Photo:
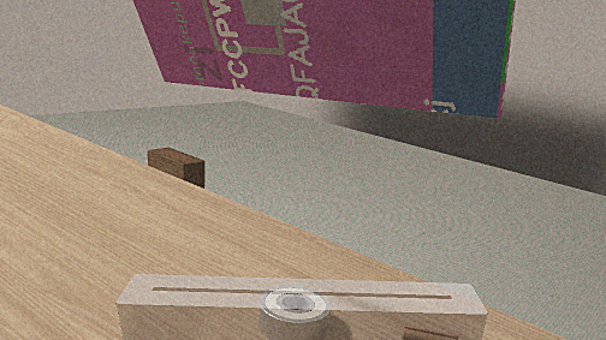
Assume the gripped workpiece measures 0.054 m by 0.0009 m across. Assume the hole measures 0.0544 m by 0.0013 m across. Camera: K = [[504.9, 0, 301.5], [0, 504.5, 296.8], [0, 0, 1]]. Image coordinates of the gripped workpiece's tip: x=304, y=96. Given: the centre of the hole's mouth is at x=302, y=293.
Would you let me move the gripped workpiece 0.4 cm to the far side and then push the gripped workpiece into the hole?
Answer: Not yet. Tilt the gripped workpiece's rear end 11 degrees right and 19 degrees to the far side, pivoting on its leading end. Twist it 31 degrees counterclockwise, as seen from its rear end. Then make that move, and slide it straight in.
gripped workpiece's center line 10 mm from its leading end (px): x=291, y=21
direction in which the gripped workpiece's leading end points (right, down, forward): [0.18, 0.66, 0.73]
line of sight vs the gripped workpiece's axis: 64 degrees
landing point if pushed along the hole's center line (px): x=299, y=304
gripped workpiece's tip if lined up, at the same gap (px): x=308, y=92
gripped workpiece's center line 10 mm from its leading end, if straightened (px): x=307, y=15
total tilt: 22 degrees
